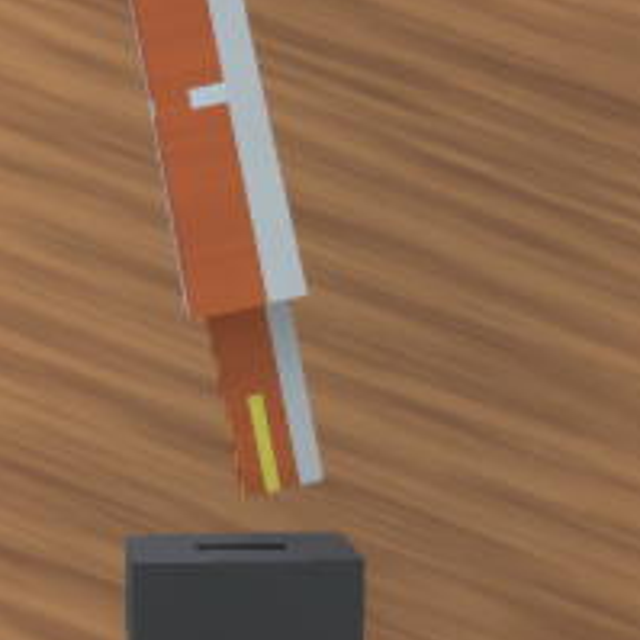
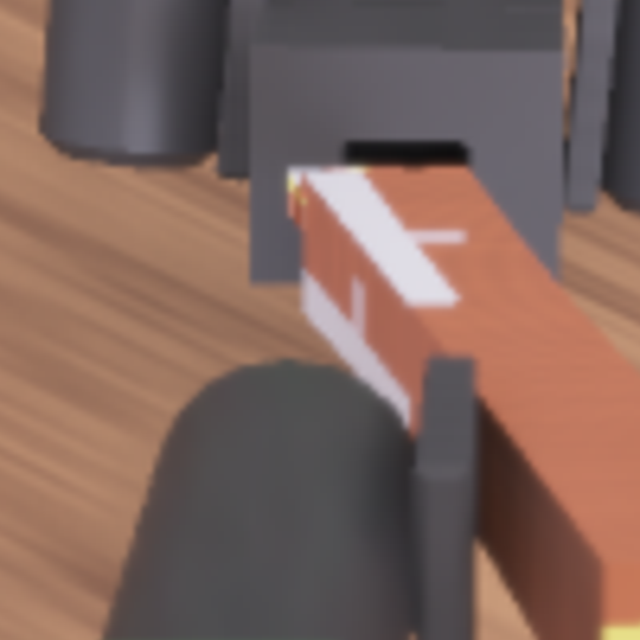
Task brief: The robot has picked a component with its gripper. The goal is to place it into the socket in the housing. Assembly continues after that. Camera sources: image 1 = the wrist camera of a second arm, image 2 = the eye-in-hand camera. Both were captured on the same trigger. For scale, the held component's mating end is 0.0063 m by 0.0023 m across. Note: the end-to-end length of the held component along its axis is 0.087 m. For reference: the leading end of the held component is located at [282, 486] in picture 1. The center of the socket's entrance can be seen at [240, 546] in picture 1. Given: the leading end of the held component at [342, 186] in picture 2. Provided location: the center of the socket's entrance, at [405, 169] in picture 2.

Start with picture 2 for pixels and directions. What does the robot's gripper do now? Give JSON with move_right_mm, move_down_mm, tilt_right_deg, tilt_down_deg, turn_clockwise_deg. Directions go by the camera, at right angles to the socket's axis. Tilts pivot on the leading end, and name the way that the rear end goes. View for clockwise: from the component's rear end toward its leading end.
{"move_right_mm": 3.3, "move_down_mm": -0.1, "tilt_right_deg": -12, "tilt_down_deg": 0, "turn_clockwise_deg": 1}
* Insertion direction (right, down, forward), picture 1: [0.00, 0.96, 0.26]
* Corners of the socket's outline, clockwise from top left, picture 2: [341, 139], [470, 142], [469, 198], [341, 195]
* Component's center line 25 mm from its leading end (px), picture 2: [421, 283]
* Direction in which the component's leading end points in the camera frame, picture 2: [-0.21, -0.26, 0.94]
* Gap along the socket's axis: 0.46 cm
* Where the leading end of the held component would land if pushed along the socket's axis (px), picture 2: [346, 170]
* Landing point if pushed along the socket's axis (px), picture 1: [282, 545]

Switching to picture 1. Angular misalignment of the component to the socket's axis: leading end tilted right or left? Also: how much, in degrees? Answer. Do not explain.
12 degrees right
